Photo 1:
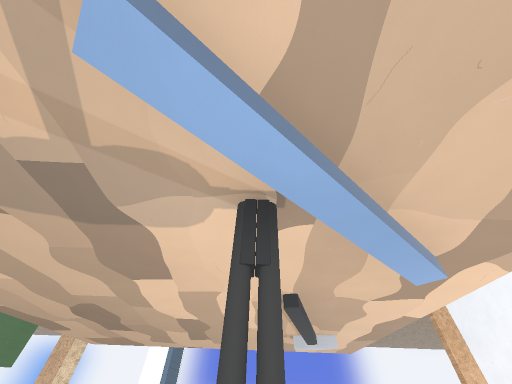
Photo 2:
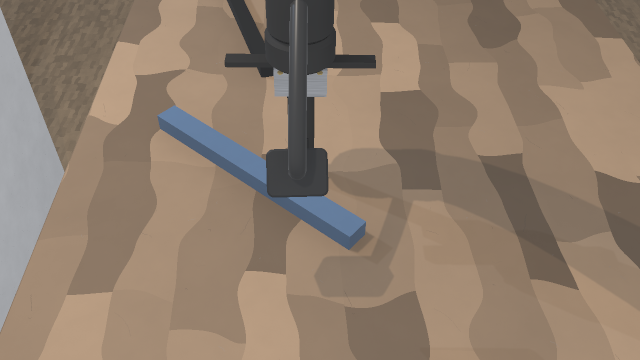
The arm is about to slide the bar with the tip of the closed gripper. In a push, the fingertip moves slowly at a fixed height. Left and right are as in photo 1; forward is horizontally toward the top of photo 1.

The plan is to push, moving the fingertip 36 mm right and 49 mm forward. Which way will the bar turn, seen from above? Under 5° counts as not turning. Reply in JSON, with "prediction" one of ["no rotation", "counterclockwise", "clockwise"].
{"prediction": "clockwise"}

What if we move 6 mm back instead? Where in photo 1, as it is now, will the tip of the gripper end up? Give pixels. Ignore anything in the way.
[257, 213]
